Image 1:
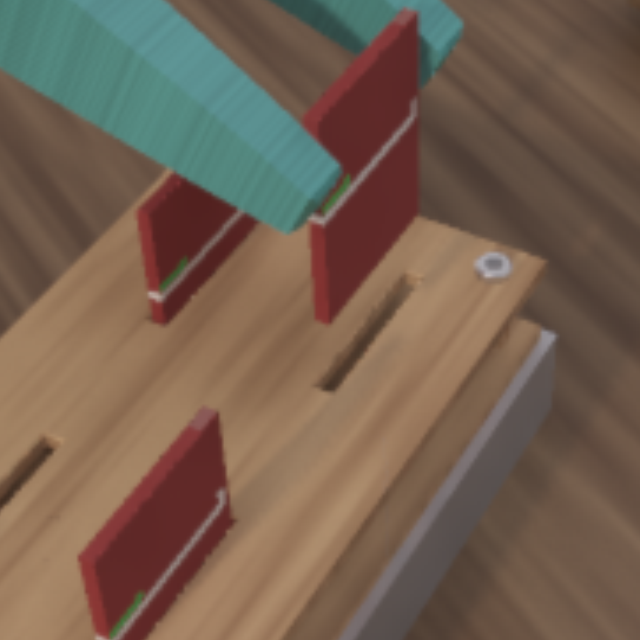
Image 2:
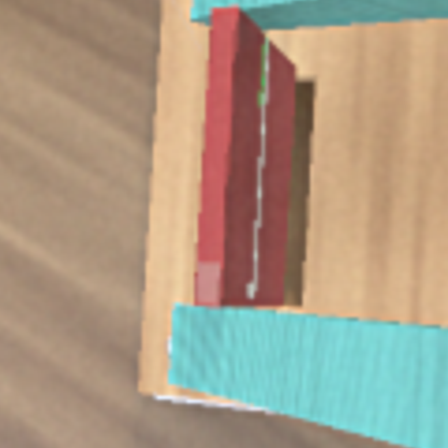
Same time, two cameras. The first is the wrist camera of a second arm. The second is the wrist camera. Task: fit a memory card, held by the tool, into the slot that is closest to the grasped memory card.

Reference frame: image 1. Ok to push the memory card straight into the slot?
Yes. It's lined up and straight, so slide it straight in.
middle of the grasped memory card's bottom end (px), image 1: (368, 266)
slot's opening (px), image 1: (370, 329)
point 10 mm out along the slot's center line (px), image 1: (368, 274)
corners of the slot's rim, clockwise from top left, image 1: (404, 270), (422, 276), (332, 392), (314, 385)
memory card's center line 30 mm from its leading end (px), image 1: (363, 75)
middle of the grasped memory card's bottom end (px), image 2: (278, 186)
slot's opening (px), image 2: (295, 192)
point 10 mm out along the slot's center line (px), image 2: (280, 185)
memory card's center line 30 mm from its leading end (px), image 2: (220, 158)
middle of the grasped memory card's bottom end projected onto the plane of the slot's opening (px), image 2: (295, 194)
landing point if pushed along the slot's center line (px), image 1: (370, 327)
